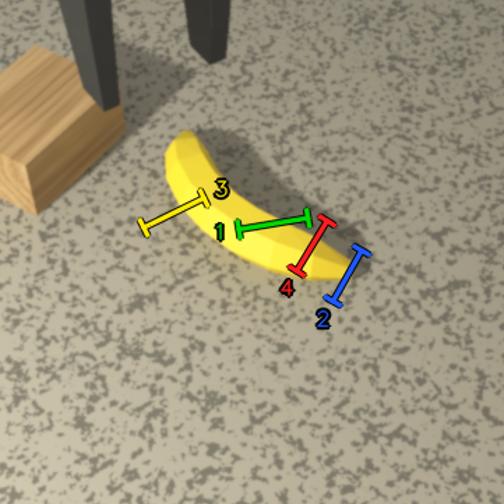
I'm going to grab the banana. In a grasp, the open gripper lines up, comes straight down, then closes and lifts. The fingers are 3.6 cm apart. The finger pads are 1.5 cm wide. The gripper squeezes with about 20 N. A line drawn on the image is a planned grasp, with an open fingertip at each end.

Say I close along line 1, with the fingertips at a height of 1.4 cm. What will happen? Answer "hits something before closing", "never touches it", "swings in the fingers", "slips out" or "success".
hits something before closing
